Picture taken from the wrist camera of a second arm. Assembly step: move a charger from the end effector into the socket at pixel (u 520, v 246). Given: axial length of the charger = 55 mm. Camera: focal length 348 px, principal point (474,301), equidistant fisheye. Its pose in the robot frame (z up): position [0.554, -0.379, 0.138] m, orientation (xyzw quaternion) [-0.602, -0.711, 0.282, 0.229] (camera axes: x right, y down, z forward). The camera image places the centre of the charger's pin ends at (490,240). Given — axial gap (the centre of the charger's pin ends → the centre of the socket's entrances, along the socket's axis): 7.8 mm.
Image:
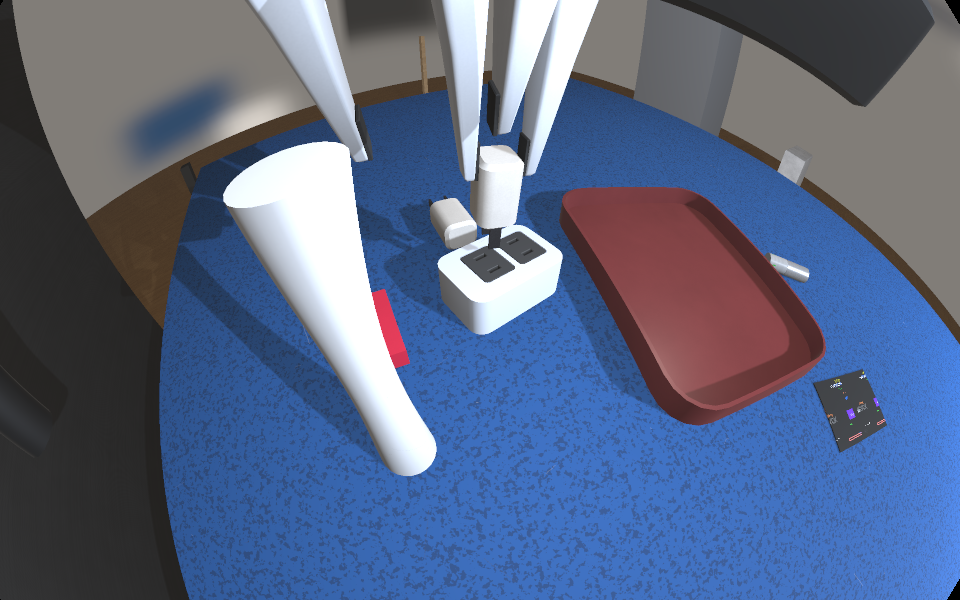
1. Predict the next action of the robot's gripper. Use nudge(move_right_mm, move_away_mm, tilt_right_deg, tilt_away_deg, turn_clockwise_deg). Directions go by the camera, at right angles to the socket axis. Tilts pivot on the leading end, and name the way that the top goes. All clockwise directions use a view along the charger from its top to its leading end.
nudge(17.5, 6.5, -3, 4, -21)
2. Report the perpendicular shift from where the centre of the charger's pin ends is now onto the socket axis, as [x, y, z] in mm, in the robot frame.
[-7.7, 17.0, 0.0]
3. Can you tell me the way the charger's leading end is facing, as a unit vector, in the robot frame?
[-0.06, -0.06, -1.00]
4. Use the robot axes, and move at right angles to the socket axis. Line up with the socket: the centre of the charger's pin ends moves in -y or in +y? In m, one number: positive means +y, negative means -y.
0.0170
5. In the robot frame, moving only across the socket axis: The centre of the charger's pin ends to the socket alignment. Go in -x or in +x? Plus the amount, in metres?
-x, 0.0077 m
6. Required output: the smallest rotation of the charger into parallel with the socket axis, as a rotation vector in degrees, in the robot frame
[4, -4, 0]
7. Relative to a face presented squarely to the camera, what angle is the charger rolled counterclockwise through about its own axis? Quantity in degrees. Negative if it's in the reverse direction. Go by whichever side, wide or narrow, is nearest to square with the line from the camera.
21.0
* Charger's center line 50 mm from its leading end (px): (497,162)
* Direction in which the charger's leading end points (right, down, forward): [-0.04, 0.62, 0.78]
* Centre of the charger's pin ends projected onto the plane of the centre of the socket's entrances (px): (489,251)
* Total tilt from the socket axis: 5.0°
